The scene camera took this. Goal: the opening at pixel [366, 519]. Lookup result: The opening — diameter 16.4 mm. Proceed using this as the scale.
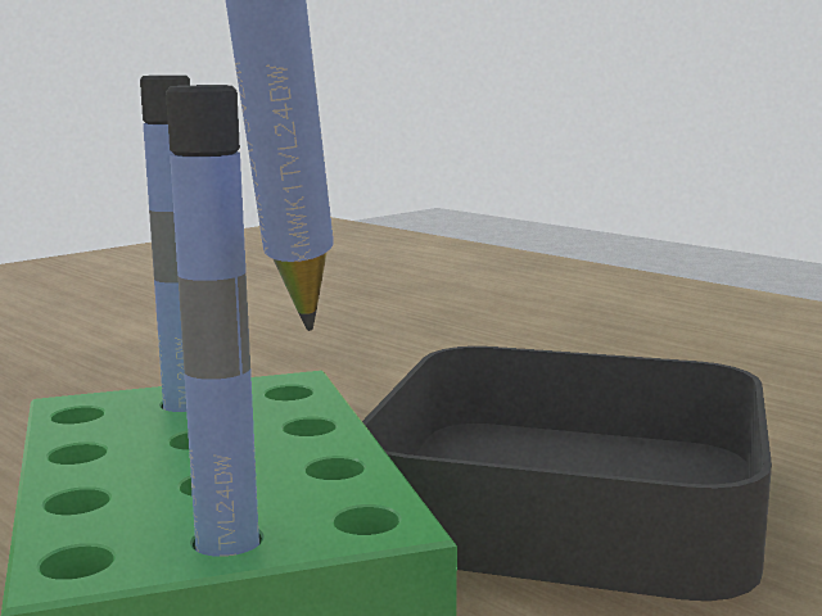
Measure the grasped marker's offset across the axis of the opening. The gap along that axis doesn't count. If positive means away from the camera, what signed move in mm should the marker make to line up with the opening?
+12.2 mm
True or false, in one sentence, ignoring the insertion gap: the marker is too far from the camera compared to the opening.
False, it is not too far from the camera.
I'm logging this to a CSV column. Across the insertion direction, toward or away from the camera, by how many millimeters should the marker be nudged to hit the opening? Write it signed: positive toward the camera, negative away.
-12.2
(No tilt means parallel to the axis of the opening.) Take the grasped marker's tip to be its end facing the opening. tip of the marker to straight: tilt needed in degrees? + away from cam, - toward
-16.2°
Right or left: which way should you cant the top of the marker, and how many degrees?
Right, 4.4 degrees
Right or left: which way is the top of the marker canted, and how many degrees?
Left, 4.4 degrees
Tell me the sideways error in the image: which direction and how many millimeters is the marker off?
Left, 12.1 mm
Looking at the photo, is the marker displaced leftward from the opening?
Yes
